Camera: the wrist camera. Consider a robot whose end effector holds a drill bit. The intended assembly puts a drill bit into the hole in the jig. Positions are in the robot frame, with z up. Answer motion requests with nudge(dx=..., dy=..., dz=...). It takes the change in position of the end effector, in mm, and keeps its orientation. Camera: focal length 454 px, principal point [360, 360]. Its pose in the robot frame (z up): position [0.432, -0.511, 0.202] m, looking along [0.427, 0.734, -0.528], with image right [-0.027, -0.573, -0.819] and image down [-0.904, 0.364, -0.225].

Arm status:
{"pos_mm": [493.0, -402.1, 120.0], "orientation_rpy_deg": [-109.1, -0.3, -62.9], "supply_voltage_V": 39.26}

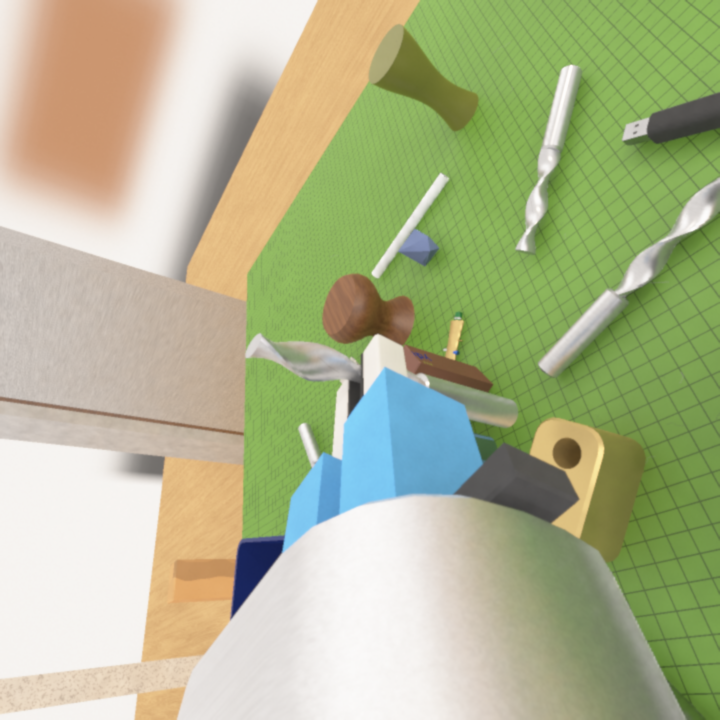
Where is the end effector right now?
[493.0, -402.1, 120.0]
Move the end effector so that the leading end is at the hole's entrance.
nudge(dx=-14.9, dy=-8.3, dz=-21.3)
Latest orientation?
[-109.1, -0.3, -62.9]
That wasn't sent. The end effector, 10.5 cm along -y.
nudge(dx=0.0, dy=-105.0, dz=0.0)
